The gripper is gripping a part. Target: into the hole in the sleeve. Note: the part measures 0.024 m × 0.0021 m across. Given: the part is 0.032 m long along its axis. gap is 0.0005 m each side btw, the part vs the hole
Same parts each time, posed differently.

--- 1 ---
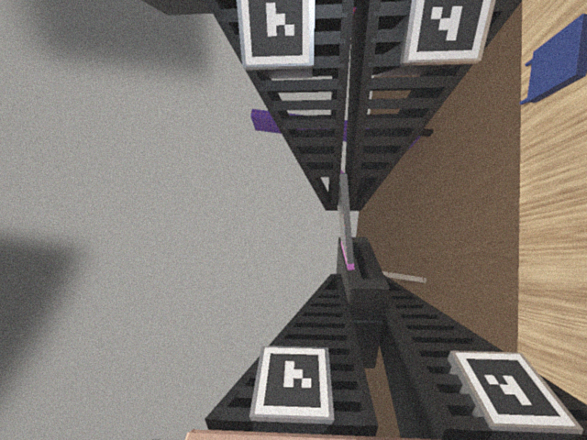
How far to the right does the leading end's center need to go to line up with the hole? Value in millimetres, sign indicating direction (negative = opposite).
4.8
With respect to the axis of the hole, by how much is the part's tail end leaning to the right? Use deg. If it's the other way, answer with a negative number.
-9
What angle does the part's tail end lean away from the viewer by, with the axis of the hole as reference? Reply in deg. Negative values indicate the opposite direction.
8
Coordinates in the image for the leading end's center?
(347, 255)
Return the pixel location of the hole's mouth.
(359, 258)
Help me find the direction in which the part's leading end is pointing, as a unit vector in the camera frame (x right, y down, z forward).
[0.13, 0.96, 0.26]
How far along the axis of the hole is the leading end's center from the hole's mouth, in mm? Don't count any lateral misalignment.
2.1 mm

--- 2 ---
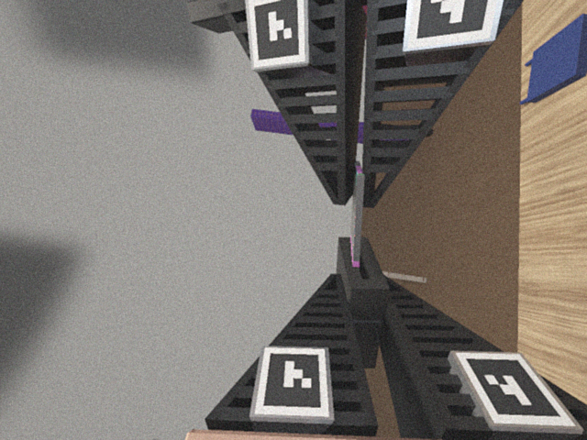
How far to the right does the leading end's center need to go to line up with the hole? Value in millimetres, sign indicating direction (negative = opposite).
2.4
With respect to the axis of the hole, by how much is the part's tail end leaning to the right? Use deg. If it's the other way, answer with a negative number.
-2
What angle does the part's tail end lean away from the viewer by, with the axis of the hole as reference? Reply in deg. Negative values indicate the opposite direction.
2
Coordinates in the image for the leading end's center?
(354, 250)
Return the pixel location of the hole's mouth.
(359, 258)
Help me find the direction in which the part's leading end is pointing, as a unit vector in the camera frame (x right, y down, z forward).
[0.04, 0.92, 0.38]
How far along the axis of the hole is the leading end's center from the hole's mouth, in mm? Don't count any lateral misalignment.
3.0 mm

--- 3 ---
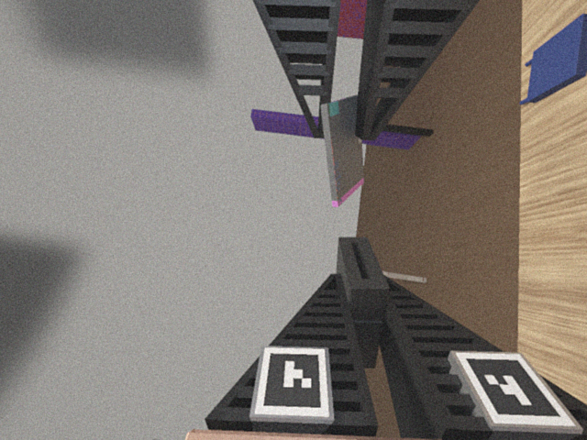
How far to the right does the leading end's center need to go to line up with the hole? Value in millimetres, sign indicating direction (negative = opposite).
5.8
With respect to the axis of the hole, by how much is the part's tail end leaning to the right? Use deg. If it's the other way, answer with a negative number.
-9
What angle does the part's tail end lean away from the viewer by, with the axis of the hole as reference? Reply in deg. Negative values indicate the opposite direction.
-3
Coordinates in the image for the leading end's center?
(349, 193)
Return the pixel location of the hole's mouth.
(359, 258)
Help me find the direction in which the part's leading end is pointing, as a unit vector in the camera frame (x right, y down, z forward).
[0.17, 0.89, 0.43]
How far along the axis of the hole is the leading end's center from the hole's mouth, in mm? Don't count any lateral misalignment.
24.4 mm

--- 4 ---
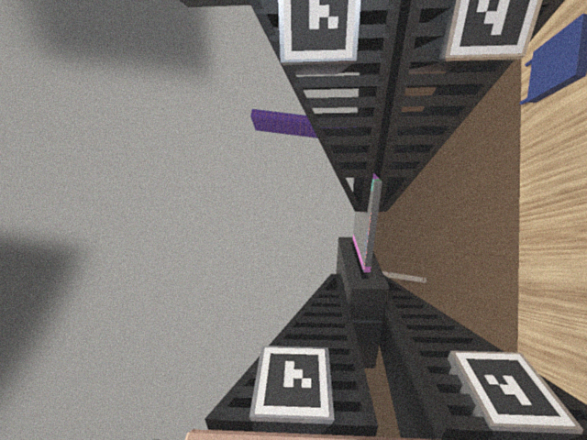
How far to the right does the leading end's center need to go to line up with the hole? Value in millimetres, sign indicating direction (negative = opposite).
0.0
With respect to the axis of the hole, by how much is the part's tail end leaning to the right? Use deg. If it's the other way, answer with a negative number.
0
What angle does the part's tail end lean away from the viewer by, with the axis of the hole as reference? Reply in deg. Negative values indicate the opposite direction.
0
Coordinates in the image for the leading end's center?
(360, 253)
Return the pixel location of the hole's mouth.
(359, 258)
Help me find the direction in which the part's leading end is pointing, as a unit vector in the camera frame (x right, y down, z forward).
[0.02, 0.91, 0.42]
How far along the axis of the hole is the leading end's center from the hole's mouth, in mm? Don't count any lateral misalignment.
2.4 mm

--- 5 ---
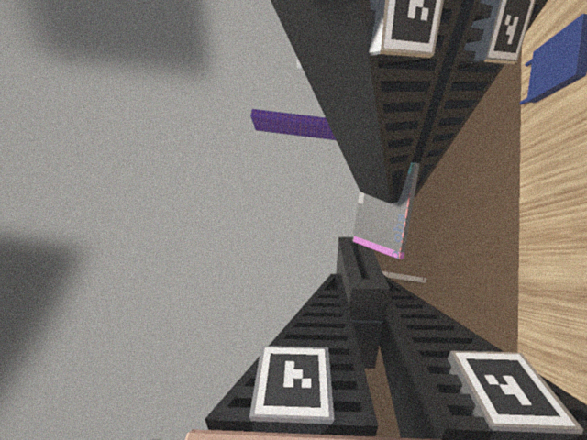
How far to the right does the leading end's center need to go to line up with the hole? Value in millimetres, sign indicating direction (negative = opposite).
-5.2
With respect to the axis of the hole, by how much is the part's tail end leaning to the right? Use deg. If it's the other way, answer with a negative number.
1
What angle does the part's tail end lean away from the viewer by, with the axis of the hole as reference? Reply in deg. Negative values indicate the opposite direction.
17
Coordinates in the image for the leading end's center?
(375, 249)
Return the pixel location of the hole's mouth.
(359, 258)
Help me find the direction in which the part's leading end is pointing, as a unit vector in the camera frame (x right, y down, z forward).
[-0.10, 0.98, 0.16]
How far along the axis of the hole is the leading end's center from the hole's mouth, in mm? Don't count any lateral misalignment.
4.3 mm

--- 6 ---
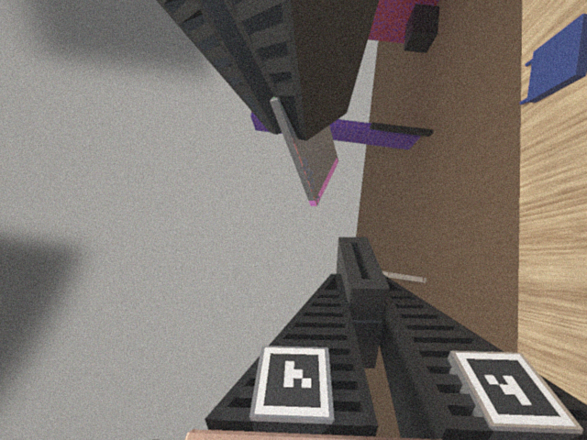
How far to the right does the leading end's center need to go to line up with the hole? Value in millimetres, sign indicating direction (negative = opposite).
13.6
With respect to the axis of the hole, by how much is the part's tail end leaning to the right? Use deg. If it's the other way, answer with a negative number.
-15
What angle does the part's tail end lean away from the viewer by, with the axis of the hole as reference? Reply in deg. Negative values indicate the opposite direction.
-18
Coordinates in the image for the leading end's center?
(326, 182)
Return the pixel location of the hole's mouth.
(359, 258)
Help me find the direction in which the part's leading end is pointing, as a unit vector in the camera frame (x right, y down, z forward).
[0.33, 0.72, 0.61]
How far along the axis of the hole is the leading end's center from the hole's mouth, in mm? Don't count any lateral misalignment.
31.4 mm
